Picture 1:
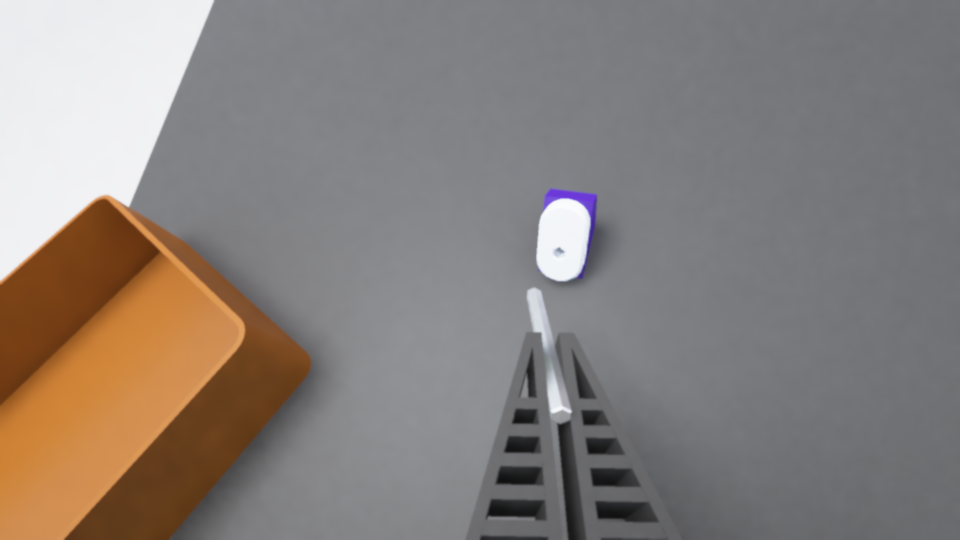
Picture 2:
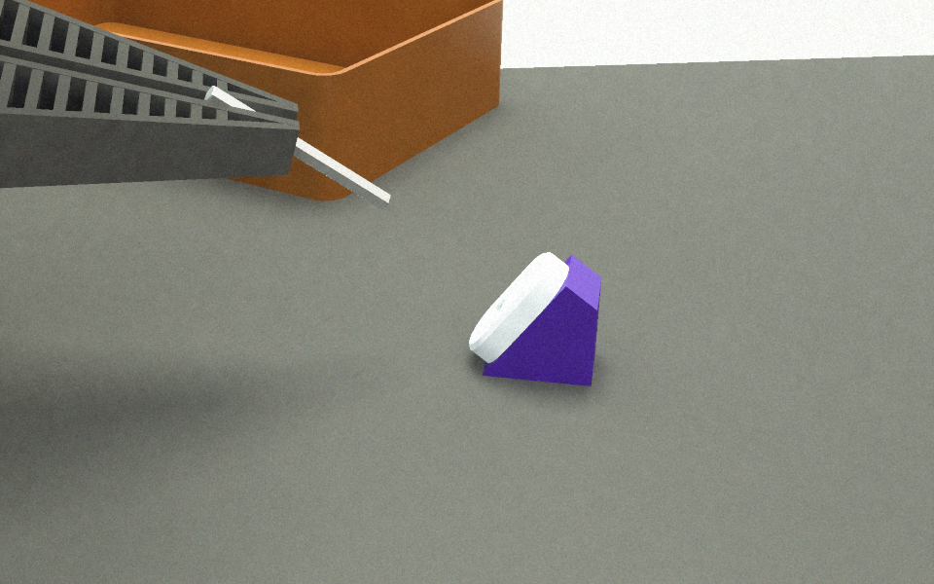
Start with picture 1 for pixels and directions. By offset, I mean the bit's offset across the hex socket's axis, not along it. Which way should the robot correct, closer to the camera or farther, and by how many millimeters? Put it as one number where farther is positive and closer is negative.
+5 mm
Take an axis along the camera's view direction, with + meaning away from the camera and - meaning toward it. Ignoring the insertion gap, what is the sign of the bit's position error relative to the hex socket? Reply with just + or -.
-
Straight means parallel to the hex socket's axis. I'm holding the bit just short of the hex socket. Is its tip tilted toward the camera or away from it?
Away from the camera.
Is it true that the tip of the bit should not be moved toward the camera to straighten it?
No
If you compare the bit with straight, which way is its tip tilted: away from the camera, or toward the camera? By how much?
Away from the camera, 10.1 degrees
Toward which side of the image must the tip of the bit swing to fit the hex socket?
Right
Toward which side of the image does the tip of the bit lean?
Left
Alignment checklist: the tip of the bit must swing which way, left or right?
right
